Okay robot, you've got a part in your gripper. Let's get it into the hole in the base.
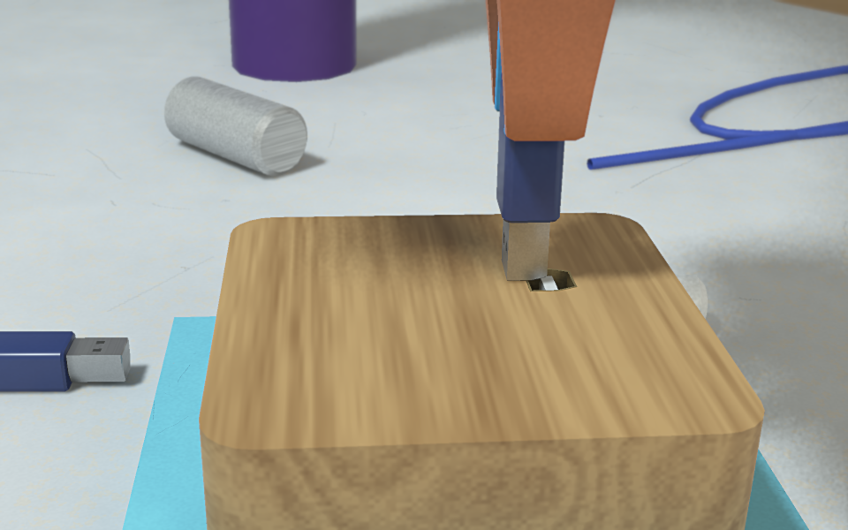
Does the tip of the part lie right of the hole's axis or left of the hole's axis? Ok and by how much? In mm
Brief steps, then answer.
Bottom at [524, 271], hole at [549, 279]
Gap along the axis ≈ 0.3 mm
Pushed straight in, it lands at [524, 272]
Its miss has a component of 25.8 px left
Scale that way ≈ 5.63 px/mm
Offset = 25.8 / 5.63 = 4.6 mm
=> left, 4.6 mm
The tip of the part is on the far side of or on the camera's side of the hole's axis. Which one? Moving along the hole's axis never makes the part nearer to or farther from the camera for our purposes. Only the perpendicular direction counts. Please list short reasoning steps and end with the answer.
Bottom at [524, 271], hole at [549, 279]
Gap along the axis ≈ 0.3 mm
Pushed straight in, it lands at [524, 272]
Its miss has a component of 5.2 px away from the camera
Scale that way ≈ 2.36 px/mm
Offset = 5.2 / 2.36 = 2.2 mm
=> far side
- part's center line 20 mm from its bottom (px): [529, 167]
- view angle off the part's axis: 63°
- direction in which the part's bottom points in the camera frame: [-0.01, 0.89, 0.45]
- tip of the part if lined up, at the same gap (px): [549, 278]
